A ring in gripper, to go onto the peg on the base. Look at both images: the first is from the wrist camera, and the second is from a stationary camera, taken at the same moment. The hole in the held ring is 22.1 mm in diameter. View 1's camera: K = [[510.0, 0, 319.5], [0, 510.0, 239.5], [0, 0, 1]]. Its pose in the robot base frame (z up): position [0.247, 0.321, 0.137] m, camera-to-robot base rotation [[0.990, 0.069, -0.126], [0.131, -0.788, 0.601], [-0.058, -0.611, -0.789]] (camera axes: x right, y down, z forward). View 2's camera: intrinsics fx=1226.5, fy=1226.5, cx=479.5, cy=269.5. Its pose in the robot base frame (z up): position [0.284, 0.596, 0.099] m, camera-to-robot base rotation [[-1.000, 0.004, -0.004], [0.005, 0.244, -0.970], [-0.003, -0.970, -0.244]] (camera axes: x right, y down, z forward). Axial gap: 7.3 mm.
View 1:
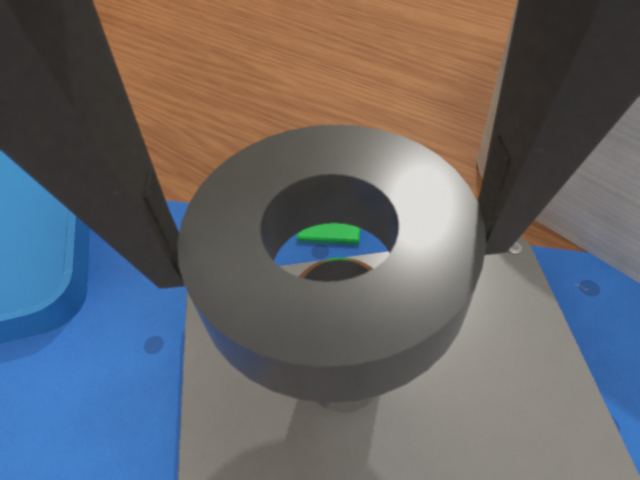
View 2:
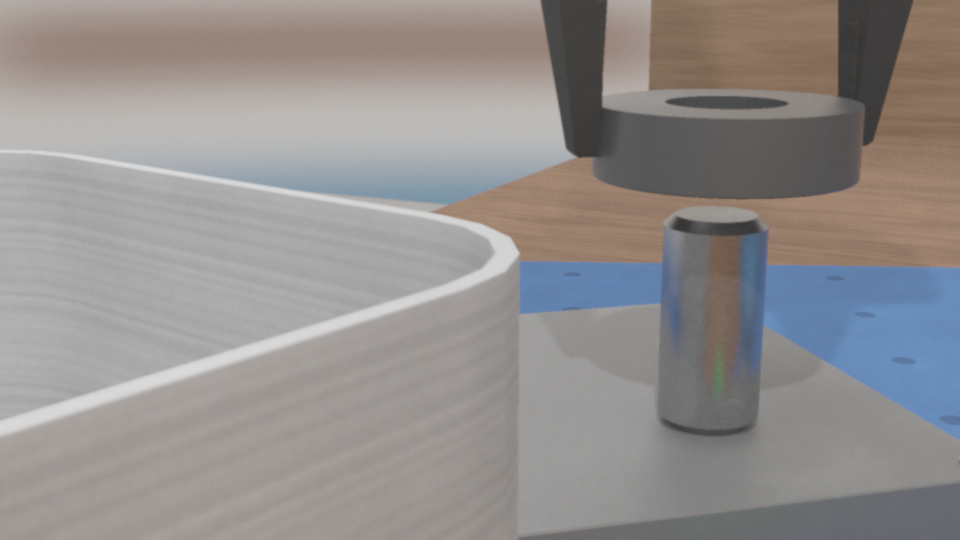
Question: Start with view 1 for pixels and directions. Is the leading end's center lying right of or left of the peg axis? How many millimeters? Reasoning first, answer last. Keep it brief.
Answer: Leading end at x=332, y=270, peg at x=339, y=292
Gap along the axis ≈ 7.3 mm
Pushed straight on, it lands at x=333, y=292
Its miss has a component of 5.2 px left
Scale that way ≈ 5.23 px/mm
Offset = 5.2 / 5.23 = 1.0 mm
Answer: left, 1.0 mm
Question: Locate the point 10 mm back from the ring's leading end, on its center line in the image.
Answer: x=330, y=236
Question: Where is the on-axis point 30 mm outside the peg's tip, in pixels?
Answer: x=333, y=182
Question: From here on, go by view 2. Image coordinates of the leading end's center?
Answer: x=723, y=174
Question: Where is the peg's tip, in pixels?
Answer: x=716, y=214
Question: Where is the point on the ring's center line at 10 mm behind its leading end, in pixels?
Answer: x=725, y=120
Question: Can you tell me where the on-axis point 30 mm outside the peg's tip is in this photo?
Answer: x=723, y=50
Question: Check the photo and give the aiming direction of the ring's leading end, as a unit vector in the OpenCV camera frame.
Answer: [0.00, 0.97, 0.24]
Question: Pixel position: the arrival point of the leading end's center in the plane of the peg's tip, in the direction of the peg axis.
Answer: x=721, y=213
